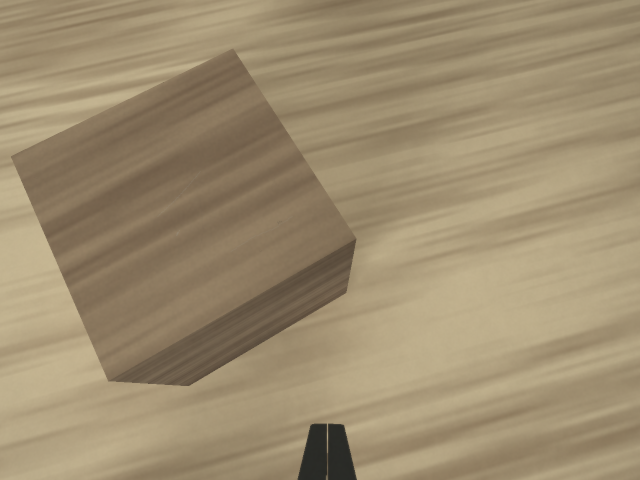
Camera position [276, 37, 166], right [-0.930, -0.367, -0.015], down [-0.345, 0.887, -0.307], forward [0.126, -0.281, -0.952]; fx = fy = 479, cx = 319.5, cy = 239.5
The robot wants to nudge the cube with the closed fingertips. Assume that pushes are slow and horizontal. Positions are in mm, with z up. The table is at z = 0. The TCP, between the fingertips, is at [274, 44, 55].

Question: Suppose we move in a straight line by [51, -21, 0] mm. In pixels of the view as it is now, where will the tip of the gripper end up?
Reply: [162, 263]

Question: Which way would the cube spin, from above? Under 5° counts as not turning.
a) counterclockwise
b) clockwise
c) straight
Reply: b

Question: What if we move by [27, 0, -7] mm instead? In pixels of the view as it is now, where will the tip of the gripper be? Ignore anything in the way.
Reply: [219, 383]

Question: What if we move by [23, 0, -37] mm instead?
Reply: [254, 391]
